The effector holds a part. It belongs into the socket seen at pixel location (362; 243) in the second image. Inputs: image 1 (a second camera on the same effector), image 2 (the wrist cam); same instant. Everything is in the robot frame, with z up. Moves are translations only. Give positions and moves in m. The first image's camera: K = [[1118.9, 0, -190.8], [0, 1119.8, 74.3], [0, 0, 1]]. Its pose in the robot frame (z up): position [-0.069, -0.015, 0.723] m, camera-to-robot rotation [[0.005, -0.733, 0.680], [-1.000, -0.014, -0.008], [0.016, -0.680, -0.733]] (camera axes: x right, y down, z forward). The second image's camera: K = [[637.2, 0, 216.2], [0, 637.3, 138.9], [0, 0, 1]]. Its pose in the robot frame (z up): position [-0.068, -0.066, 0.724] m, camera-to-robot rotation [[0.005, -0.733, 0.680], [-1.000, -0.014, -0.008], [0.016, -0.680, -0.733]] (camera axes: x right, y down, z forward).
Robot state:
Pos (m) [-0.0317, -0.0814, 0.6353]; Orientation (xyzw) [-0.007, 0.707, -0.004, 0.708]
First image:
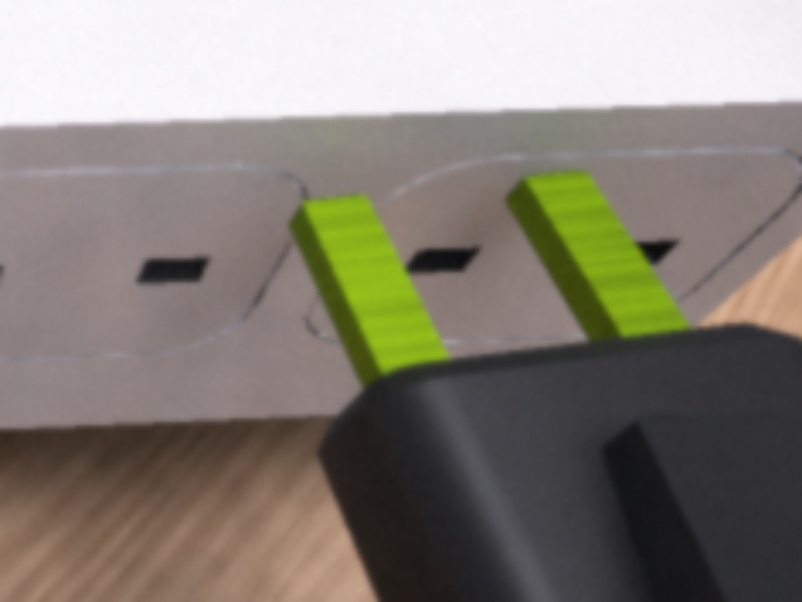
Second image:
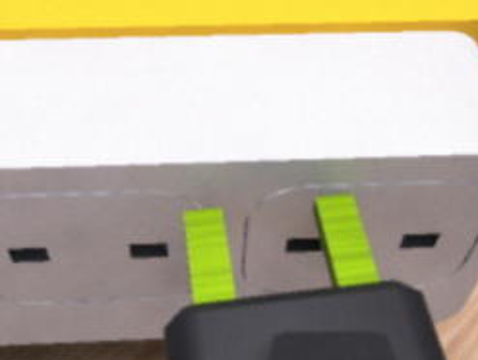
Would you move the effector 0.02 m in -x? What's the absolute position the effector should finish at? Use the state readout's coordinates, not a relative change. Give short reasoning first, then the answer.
Now at [-0.0317, -0.0814, 0.6353]
Move by [-0.0200, 0.0000, 0.0000]
x: -0.0317 - 0.0200 = -0.0517
y: -0.0814 + 0.0000 = -0.0814
z: 0.6353 + 0.0000 = 0.6353
Answer: [-0.0517, -0.0814, 0.6353]
